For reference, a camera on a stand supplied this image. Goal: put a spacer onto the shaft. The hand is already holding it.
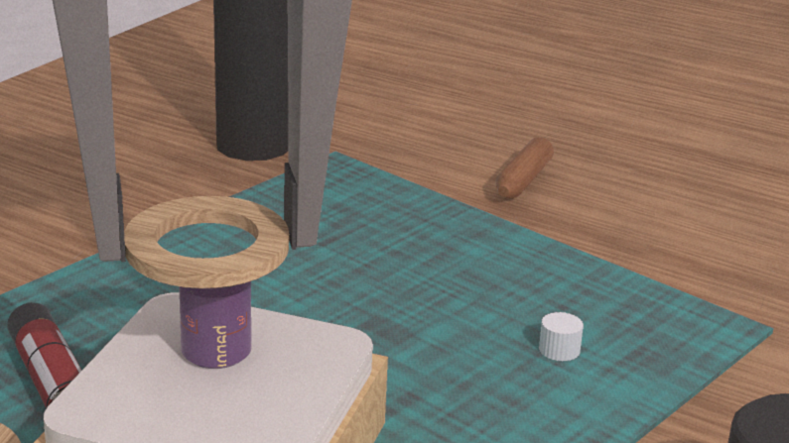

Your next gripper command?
It's lined up and straight, so guide it straight on.

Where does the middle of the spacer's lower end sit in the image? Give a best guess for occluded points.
[206, 247]

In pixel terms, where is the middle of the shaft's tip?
[214, 274]

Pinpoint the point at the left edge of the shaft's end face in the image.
[184, 275]

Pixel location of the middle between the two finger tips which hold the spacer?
[206, 244]

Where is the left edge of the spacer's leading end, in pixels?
[124, 248]

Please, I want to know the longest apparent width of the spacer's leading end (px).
164 px

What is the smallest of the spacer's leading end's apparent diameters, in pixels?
79 px

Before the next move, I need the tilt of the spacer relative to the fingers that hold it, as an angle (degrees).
0°

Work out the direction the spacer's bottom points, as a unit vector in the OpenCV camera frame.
[-0.02, 0.89, 0.45]

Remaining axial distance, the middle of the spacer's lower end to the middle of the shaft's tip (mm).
11.2 mm

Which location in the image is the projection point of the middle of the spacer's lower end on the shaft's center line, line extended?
[214, 246]

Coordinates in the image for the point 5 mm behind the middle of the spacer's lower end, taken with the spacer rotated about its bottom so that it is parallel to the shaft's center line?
[206, 234]
